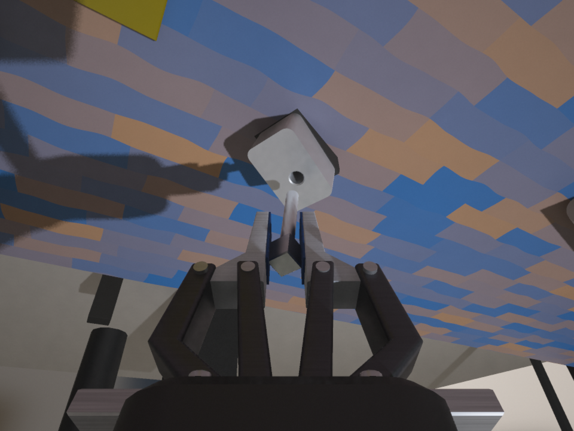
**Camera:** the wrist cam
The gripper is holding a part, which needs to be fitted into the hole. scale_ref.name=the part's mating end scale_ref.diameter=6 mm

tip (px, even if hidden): (292, 194)
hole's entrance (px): (296, 178)
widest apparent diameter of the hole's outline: 14 px
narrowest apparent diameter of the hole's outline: 12 px
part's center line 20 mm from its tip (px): (289, 219)
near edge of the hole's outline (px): (298, 172)
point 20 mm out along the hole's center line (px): (289, 199)
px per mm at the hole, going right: 2.0
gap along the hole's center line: 11.0 mm
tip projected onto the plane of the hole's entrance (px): (296, 183)
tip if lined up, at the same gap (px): (292, 189)
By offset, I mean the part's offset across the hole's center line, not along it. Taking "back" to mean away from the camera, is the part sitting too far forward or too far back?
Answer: too far back
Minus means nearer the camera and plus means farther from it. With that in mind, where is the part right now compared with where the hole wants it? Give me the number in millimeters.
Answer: +3.0 mm
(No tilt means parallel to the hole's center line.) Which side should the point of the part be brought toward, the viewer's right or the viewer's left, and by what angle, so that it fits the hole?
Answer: The viewer's right, 6.3°
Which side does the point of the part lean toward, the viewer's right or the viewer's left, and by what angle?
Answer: The viewer's left, 6.3°
